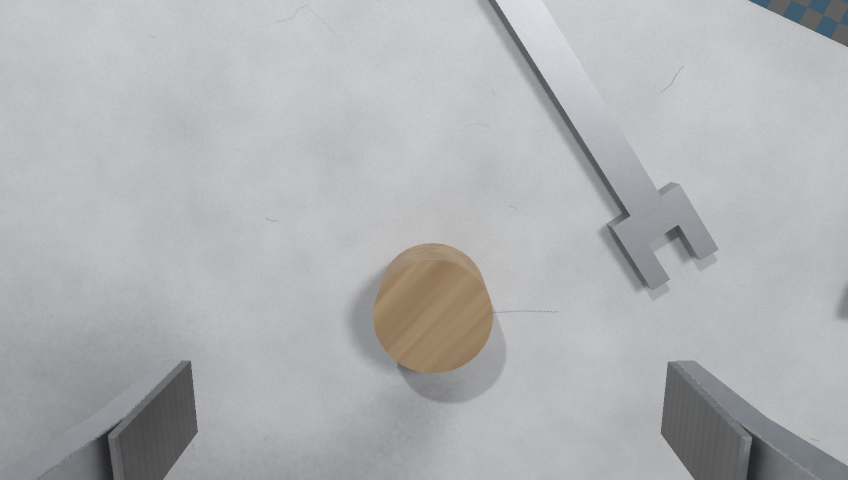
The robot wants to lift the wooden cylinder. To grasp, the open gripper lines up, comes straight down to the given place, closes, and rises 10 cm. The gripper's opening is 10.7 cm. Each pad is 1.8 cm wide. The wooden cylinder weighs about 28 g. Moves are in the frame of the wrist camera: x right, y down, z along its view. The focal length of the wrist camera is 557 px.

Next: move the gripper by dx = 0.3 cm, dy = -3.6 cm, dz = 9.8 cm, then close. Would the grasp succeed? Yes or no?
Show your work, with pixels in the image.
Open fingertips: [301, 238] and [566, 238]
Their height above the table: 1.0 cm
Way in: clear.
The fingers overlap it by 1.9 cm from their tips.
They only catch its edge, so the first finger pushes it aside.
Answer: No

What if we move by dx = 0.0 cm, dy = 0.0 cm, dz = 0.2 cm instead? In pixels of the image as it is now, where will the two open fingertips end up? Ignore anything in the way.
[199, 393] and [658, 394]

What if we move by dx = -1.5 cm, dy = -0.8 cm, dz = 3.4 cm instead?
[192, 336] and [562, 337]

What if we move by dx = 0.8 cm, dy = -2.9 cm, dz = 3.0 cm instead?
[265, 264] and [644, 264]
